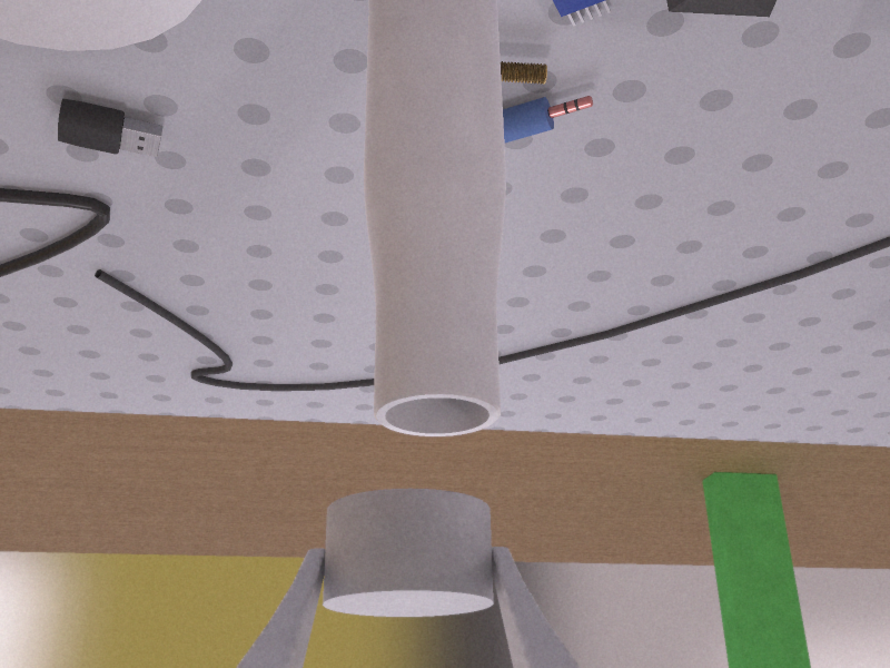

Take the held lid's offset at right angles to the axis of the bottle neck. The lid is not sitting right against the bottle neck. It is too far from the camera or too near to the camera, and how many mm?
Too near to the camera, by 3.3 mm.

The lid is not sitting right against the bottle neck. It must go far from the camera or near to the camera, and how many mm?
Far from the camera, by 3.3 mm.

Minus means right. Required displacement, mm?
-5.2 mm
